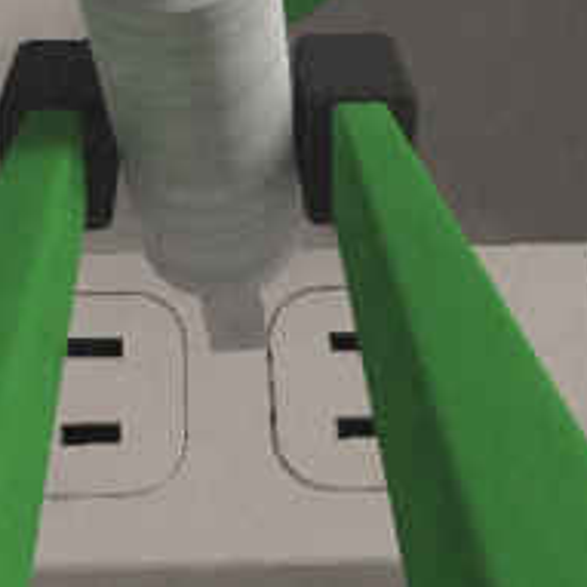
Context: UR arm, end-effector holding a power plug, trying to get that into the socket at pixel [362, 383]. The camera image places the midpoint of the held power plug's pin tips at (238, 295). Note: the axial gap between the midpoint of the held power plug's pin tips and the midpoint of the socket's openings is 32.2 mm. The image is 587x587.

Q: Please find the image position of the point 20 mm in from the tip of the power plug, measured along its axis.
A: (220, 195)

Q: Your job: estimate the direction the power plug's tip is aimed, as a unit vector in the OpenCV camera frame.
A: [0.10, 0.58, 0.81]

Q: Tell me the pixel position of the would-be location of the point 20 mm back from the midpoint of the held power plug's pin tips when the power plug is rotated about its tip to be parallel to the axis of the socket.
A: (238, 188)

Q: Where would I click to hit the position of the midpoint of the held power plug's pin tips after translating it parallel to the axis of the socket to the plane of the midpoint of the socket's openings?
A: (237, 432)

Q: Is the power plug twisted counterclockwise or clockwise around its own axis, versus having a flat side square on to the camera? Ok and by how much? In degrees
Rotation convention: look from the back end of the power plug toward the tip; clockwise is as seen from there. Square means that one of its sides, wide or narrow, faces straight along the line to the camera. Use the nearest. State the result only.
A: 7 degrees clockwise

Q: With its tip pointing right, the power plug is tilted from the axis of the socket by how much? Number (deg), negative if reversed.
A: 5

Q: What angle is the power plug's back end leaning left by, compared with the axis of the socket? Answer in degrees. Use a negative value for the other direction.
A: 5

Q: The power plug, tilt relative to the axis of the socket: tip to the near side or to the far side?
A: far side

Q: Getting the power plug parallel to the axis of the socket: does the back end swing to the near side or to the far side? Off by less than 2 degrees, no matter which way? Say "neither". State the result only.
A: far side

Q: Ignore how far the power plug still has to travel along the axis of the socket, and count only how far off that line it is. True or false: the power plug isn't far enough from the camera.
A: True
